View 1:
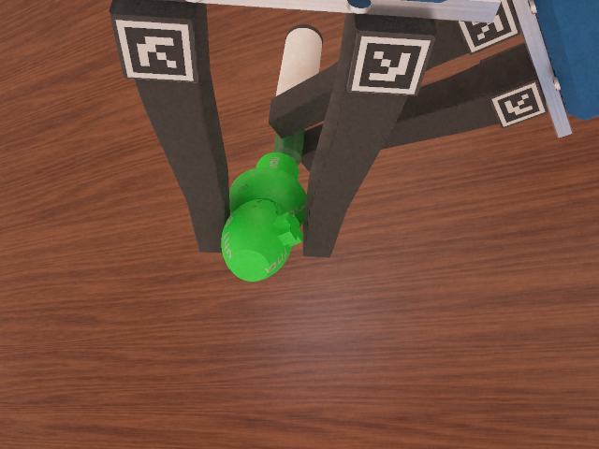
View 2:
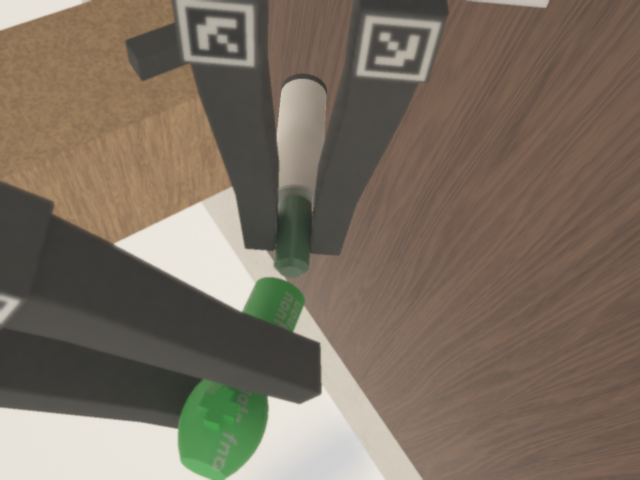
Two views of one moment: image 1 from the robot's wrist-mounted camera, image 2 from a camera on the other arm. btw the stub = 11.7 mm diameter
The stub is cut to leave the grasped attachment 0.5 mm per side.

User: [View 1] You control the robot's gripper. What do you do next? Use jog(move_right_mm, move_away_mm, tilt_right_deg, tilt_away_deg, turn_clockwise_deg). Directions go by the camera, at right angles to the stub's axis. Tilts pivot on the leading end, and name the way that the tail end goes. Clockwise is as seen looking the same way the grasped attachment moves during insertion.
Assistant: jog(2.8, 1.6, 4, 17, 0)
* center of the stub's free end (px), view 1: (286,161)
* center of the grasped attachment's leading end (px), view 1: (277,171)
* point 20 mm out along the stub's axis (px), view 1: (280,199)
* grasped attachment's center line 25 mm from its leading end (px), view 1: (267,206)
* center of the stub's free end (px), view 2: (290,272)
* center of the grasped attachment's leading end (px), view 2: (280,293)
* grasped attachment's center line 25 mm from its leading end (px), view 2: (250,359)
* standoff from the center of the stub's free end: 7.3 mm
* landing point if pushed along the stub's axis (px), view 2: (281,273)
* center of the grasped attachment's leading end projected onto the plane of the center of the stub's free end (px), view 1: (279,158)

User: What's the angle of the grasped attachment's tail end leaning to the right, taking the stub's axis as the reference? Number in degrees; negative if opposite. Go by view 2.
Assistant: -16.0

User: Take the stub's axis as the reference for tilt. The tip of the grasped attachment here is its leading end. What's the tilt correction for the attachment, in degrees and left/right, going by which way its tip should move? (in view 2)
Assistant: 16.0° left

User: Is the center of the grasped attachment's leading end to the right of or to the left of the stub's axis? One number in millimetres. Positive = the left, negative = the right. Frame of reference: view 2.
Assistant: 3.0

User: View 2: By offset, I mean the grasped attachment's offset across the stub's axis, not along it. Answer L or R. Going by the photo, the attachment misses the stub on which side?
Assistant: L
